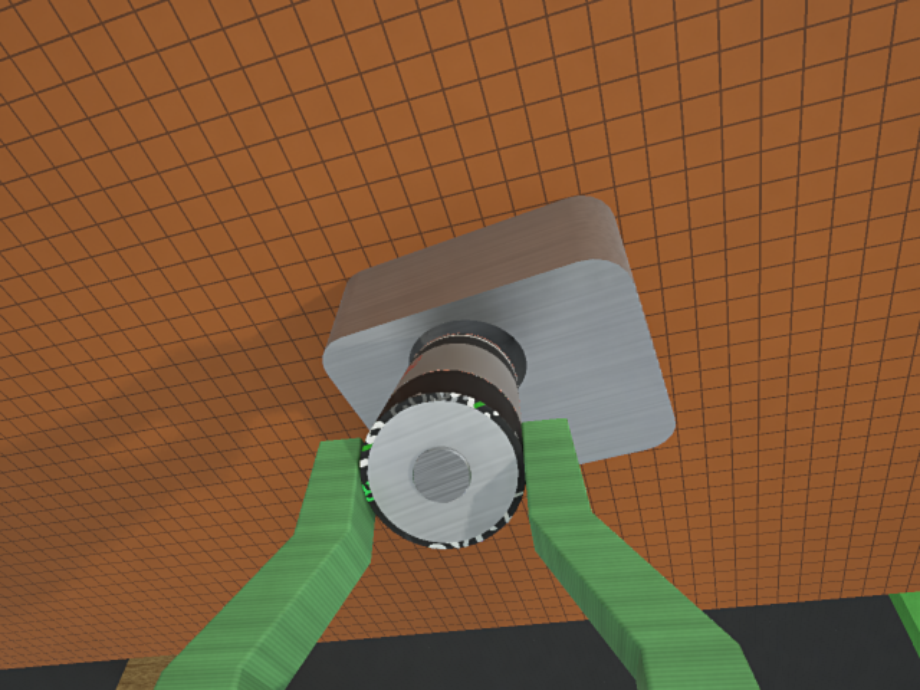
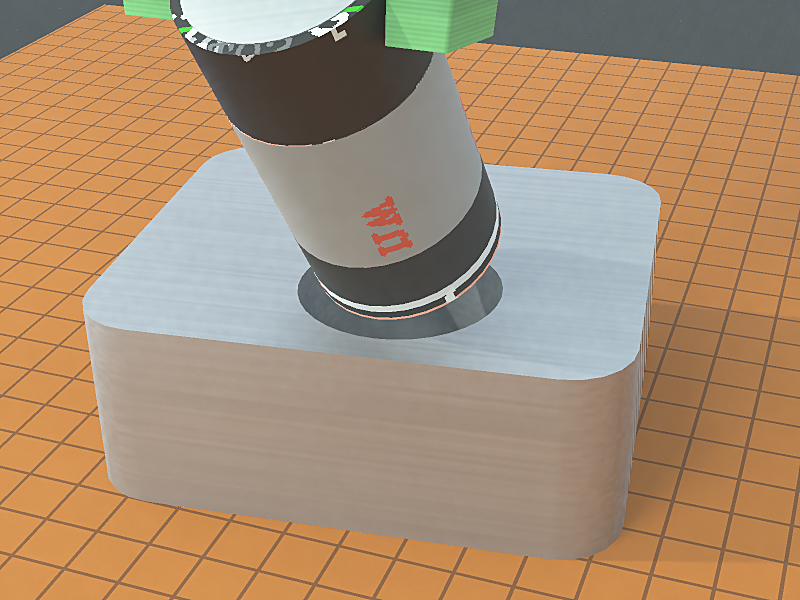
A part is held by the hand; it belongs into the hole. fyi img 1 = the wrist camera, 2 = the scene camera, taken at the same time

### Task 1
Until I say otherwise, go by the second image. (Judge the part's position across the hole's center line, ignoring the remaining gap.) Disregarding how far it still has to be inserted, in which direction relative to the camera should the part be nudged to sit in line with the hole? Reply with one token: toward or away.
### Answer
away

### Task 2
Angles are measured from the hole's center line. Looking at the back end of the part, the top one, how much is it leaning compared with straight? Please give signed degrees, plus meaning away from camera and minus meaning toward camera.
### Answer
-24°

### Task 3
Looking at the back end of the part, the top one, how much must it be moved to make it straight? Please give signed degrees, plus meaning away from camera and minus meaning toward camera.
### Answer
+24°

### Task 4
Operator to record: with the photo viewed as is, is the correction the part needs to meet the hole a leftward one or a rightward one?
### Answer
Leftward

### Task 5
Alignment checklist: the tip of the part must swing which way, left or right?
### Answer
left

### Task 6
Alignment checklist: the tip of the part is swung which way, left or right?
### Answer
right

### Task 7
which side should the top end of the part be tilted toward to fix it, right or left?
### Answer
right
